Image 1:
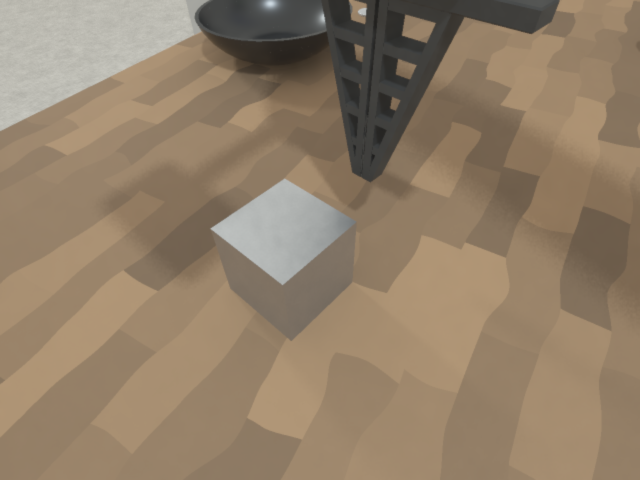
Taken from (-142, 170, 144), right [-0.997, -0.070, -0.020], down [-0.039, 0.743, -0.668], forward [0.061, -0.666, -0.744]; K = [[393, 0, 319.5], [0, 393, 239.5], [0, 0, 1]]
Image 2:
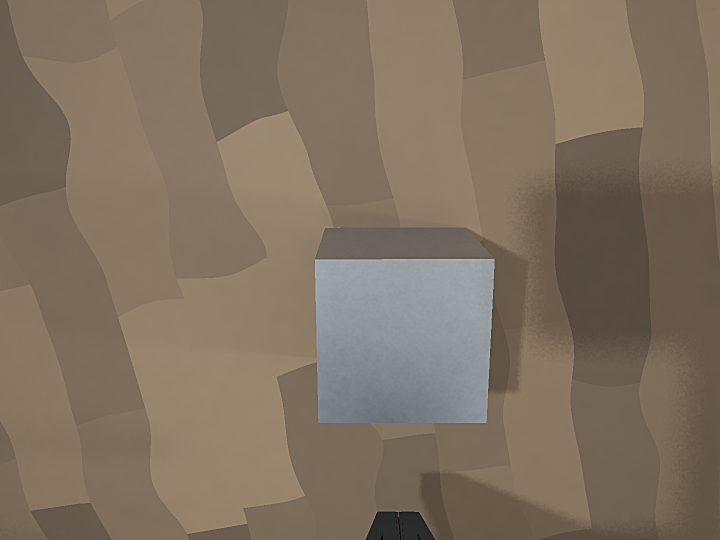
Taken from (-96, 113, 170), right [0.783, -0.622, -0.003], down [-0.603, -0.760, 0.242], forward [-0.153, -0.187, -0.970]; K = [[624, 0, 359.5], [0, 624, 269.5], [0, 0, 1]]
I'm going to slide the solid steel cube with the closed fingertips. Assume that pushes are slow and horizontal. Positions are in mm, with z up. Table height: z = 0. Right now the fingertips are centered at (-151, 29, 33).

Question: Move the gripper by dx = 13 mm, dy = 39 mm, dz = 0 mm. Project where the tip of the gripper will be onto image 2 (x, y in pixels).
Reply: (339, 383)

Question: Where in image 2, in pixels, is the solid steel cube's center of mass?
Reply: (398, 316)

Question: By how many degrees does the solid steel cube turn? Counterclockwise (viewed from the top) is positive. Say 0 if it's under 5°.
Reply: -17

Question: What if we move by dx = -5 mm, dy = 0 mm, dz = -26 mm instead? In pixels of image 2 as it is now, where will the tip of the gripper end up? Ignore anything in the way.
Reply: (379, 478)

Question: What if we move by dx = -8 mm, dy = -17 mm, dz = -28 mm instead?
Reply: (404, 518)

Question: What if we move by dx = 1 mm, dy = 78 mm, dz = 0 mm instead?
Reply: (192, 287)

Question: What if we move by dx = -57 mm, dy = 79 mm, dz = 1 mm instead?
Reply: (8, 430)
